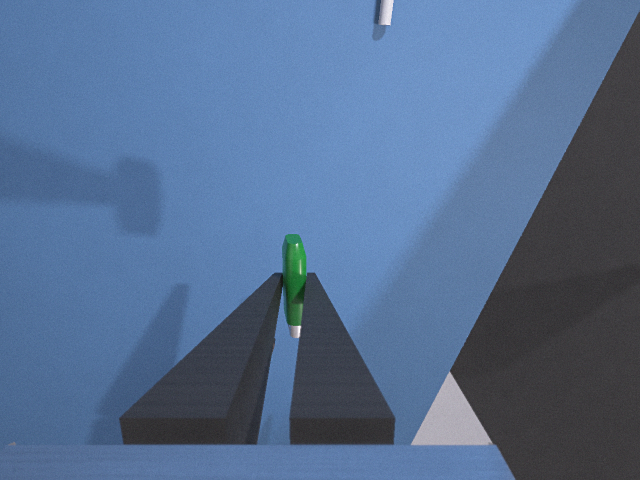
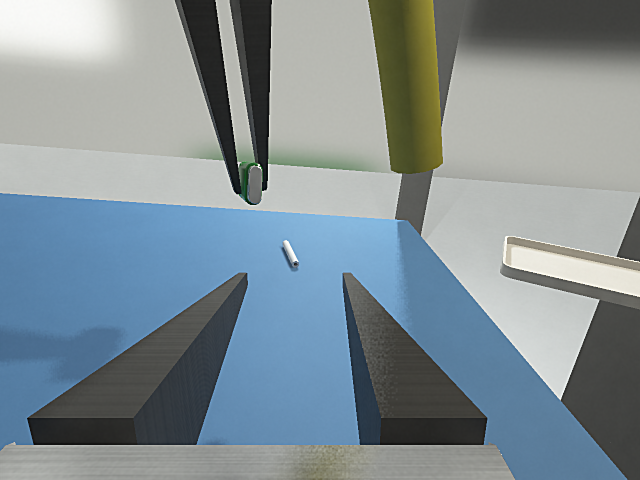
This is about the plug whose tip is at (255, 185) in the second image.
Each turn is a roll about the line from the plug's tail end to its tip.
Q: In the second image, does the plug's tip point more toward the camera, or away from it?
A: Toward

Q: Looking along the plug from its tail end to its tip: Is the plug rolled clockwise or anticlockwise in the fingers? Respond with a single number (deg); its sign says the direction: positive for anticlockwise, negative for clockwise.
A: 10

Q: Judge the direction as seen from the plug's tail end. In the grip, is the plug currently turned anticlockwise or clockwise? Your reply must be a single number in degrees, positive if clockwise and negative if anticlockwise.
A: -10
